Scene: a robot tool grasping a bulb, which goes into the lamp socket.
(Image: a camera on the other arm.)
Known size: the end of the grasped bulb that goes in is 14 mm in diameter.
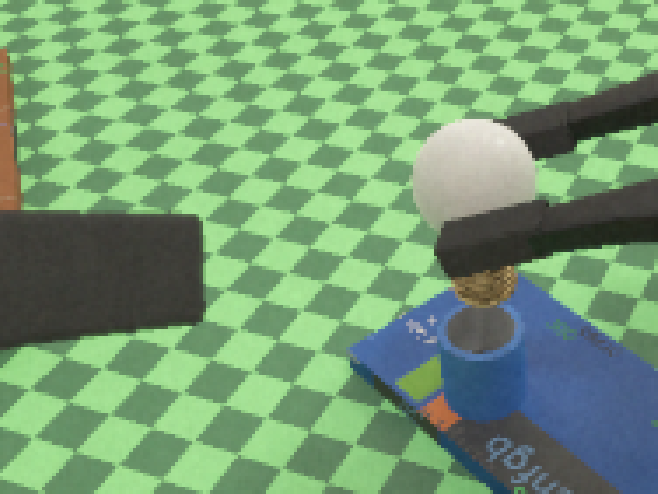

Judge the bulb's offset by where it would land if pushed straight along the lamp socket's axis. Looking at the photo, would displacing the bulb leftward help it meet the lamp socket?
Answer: Yes

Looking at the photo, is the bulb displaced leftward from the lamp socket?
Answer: No

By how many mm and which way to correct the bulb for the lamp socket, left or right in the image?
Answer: 1.6 mm left

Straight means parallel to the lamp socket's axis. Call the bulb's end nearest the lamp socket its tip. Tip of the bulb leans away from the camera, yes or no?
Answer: Yes
